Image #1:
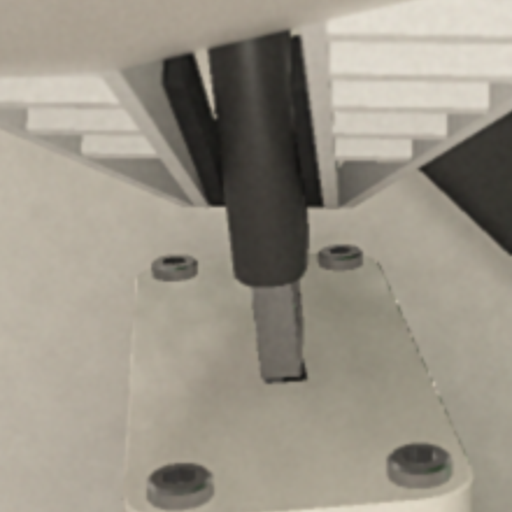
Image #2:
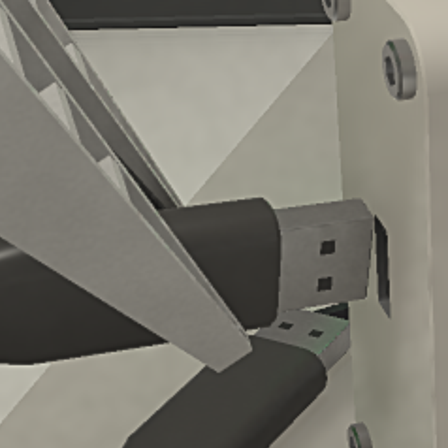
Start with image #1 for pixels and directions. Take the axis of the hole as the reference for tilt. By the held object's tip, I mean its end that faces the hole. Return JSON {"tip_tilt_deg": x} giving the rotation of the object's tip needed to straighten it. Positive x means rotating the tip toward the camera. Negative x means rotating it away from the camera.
{"tip_tilt_deg": 5}
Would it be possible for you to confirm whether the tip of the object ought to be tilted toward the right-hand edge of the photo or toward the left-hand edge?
It ought to be tilted toward the left-hand edge.
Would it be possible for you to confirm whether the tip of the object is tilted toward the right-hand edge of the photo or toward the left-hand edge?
It is tilted toward the right-hand edge.
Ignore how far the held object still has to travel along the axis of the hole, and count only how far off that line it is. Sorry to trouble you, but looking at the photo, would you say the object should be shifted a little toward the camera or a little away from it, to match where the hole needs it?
away
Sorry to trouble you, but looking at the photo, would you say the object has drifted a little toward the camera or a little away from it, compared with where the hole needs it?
toward
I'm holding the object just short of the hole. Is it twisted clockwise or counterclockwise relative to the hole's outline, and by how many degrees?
Clockwise, 8 degrees.
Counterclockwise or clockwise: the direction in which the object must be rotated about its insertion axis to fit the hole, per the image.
counterclockwise
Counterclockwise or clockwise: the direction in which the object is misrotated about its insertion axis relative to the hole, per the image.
clockwise
